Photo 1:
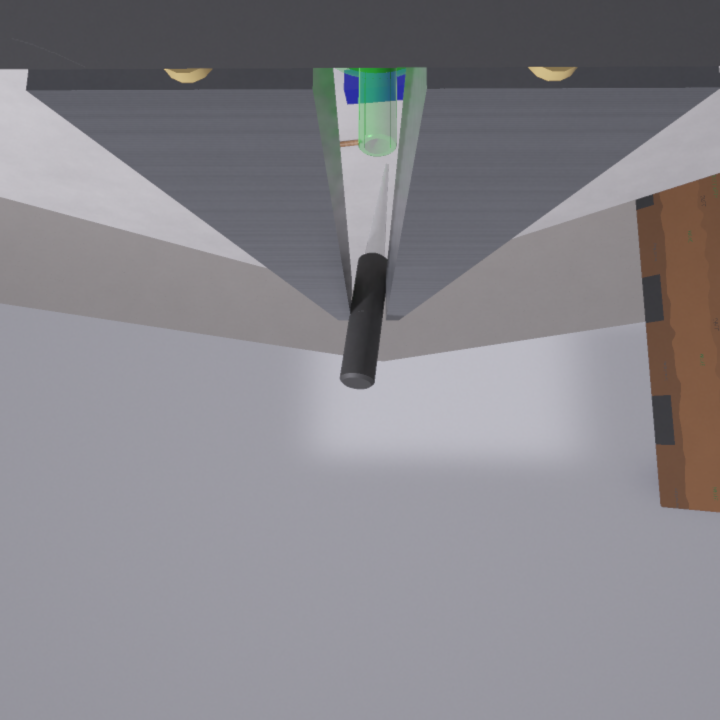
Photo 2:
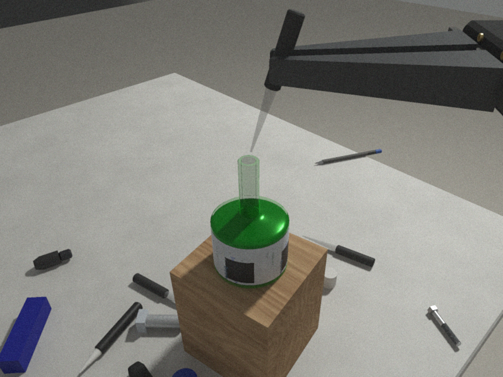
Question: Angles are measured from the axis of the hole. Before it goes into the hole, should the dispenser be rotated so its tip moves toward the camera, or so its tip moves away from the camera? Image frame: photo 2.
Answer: It should be rotated so its tip moves away from the camera.

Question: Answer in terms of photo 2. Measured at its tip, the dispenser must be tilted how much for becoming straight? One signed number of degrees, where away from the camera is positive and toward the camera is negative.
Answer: +5°

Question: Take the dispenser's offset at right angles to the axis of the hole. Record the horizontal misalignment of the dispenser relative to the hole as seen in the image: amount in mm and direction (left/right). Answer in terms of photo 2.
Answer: 2 mm right

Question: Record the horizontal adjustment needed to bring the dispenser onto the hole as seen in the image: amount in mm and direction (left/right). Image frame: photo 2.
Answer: 2 mm left

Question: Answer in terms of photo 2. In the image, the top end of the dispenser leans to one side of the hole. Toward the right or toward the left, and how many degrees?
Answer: Toward the right, 18°

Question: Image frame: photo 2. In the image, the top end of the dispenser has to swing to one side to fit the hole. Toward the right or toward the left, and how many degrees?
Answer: Toward the left, 18°

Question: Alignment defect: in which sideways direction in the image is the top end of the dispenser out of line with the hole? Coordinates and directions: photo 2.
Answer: Right

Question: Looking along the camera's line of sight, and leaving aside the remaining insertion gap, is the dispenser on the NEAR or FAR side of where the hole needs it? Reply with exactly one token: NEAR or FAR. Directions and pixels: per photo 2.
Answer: NEAR
